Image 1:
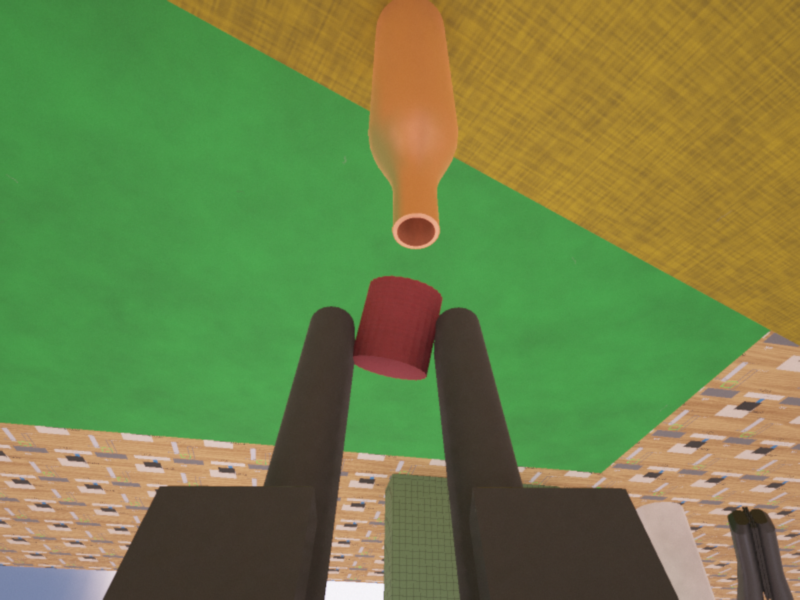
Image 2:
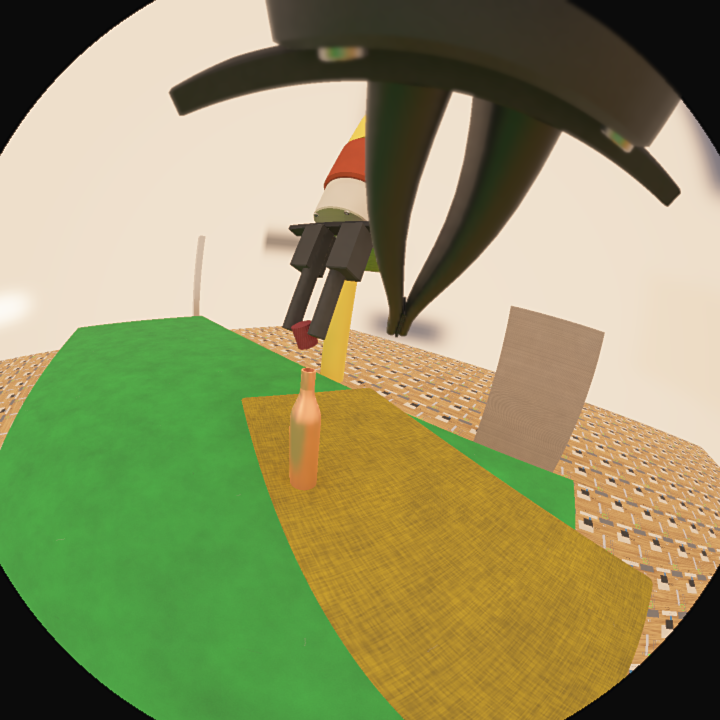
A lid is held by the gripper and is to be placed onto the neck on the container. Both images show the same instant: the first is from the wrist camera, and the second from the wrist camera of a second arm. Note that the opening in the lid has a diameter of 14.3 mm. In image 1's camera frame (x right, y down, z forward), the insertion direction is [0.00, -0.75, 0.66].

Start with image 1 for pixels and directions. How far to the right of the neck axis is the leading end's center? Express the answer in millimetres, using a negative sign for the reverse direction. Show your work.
Leading end at (406, 292), neck at (416, 232)
Gap along the axis ≈ 22.5 mm
Pushed straight on, it lands at (405, 232)
Its miss has a component of 10.7 px to the left
Scale that way ≈ 3.59 px/mm
Offset = 10.7 / 3.59 = 3.0 mm
Answer: -3.0

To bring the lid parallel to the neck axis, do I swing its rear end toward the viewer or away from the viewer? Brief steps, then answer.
If it were straight, the lid would be seen about 48° from end-on
It's seen about 68° from end-on
Its rear end leans 68 - 48 = 20° away from the viewer, so its leading end points toward the viewer
Answer: Toward

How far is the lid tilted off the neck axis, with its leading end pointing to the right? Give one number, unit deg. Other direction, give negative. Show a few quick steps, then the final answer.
Leading end at (406, 292)
10 mm back along its center line: (397, 329)
If it were straight, that would be at (406, 323)
The difference has a component of 9.3 px to the left
At about 4.16 px/mm, that's 9.3 / 4.16 = 2.2 mm
Its rear end leans asin(2.2 / 10) = 13° that way, so its leading end points to the right
Answer: 13
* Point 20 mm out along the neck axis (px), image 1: (417, 284)
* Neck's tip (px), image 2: (308, 370)
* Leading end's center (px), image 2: (308, 344)
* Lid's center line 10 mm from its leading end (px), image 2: (304, 334)
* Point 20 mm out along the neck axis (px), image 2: (310, 348)
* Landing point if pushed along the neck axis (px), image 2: (306, 369)

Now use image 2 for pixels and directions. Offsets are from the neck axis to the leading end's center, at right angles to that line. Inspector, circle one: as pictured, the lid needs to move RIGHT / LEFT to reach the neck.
Right

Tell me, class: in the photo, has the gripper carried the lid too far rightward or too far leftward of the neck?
It has carried it too far leftward.

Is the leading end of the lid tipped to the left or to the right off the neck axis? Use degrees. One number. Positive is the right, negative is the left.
22

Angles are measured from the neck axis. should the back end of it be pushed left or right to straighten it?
right
